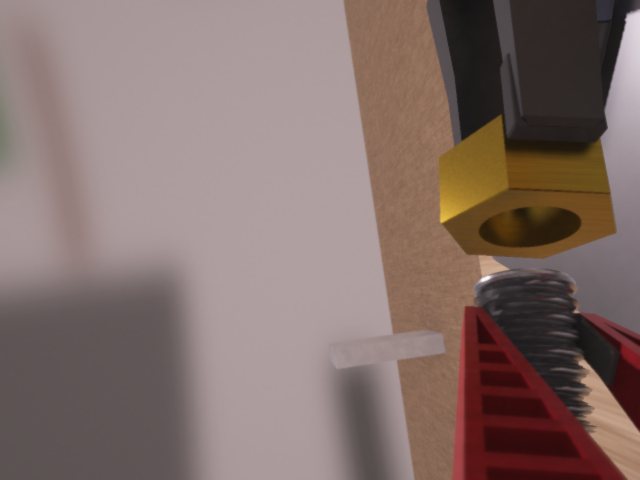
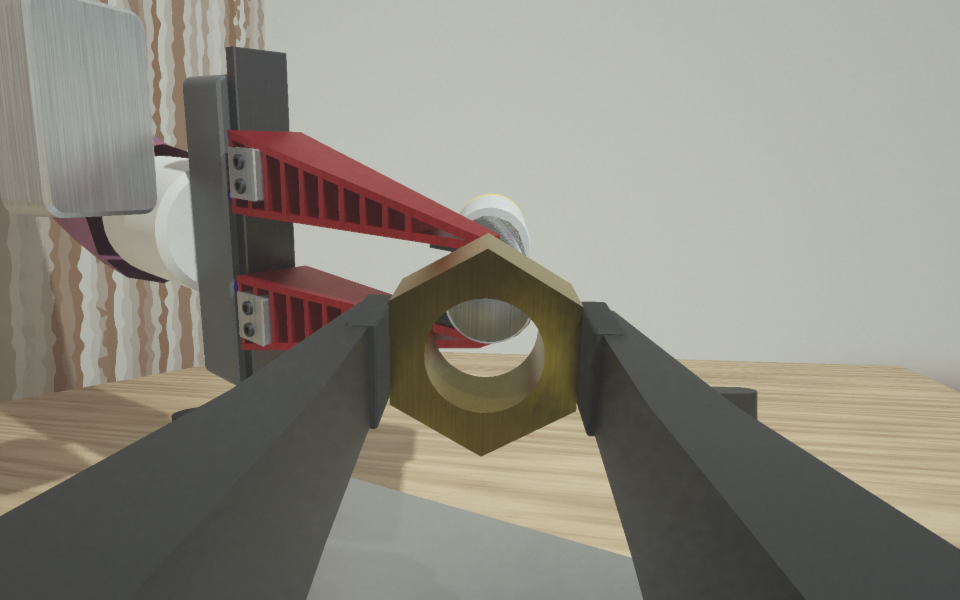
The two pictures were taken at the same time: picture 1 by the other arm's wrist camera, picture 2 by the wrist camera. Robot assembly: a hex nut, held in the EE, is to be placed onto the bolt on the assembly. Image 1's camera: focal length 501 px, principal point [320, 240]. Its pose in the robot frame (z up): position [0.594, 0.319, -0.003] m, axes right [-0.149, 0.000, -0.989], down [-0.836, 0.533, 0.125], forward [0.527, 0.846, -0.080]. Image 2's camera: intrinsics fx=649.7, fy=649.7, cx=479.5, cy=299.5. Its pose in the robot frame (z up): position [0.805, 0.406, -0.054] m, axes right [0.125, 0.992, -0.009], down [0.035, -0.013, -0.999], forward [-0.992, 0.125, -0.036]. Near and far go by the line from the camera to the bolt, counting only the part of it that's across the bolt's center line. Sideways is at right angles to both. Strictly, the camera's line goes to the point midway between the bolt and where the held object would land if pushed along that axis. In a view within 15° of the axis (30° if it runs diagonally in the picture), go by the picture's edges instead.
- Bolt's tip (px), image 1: [522, 284]
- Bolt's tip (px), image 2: [489, 301]
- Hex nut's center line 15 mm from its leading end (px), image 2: [484, 348]
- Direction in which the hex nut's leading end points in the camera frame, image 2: [0.02, -0.25, 0.97]
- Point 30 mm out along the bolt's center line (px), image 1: [512, 178]
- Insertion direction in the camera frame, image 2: [0.02, -0.25, 0.97]

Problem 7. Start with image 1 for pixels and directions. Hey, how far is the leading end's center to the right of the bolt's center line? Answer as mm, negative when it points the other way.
3

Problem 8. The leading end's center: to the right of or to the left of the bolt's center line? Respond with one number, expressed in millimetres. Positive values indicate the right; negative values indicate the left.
3
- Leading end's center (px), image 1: [528, 228]
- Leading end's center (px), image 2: [485, 327]
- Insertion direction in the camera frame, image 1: [-0.07, 0.91, -0.41]
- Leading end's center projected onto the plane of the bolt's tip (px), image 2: [486, 310]
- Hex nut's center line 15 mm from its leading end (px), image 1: [522, 178]
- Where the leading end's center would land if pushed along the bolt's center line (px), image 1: [534, 283]

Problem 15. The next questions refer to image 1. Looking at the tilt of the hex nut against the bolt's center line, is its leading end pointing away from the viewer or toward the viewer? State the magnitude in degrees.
0°
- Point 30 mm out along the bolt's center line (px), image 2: [489, 337]

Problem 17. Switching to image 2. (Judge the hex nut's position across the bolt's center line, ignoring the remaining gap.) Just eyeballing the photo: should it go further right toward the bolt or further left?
It should go further right.

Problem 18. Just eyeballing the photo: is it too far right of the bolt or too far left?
It's too far left.
